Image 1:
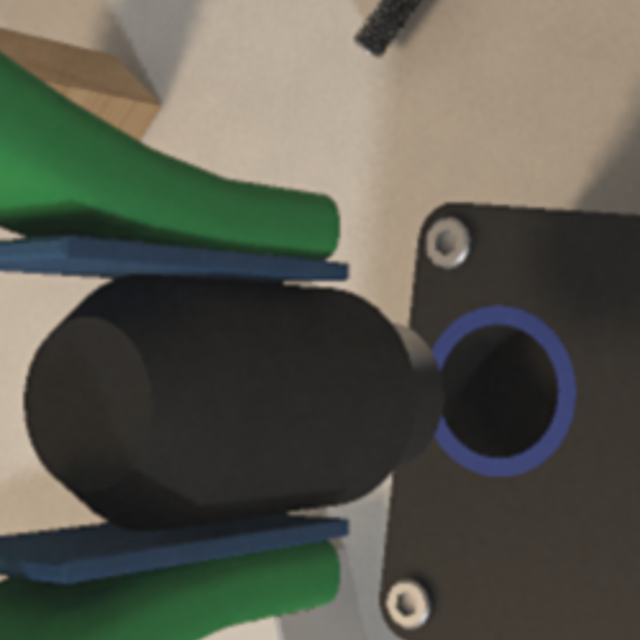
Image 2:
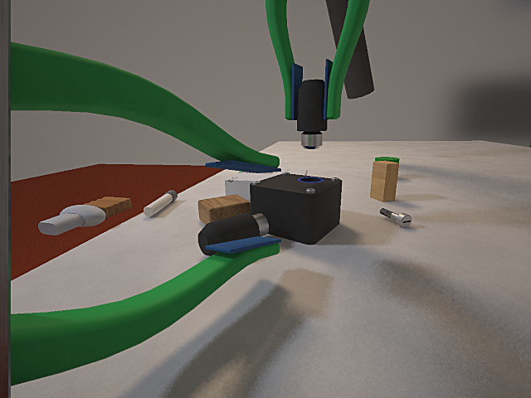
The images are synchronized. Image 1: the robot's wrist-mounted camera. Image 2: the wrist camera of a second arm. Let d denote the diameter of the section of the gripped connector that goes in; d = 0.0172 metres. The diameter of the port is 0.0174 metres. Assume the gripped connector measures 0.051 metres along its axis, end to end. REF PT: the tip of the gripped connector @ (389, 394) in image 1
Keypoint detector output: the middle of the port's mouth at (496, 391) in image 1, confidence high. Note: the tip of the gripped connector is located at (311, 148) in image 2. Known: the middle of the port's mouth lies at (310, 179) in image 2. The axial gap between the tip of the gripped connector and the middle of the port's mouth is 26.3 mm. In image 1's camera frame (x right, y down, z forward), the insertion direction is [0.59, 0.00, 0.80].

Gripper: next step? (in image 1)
It's lined up and straight, so guide it straight in.

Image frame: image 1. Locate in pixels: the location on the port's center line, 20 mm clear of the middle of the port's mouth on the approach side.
(417, 393)

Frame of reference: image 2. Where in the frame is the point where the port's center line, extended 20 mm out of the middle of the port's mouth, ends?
(311, 156)

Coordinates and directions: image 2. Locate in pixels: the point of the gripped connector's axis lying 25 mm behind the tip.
(312, 116)

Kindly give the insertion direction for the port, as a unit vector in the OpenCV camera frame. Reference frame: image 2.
[0.02, 0.96, 0.28]

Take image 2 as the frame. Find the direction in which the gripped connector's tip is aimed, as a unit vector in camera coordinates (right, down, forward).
[0.02, 0.96, 0.28]

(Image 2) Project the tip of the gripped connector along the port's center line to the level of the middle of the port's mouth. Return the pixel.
(310, 179)

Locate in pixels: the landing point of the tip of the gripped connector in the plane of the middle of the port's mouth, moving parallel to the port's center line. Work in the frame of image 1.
(496, 391)
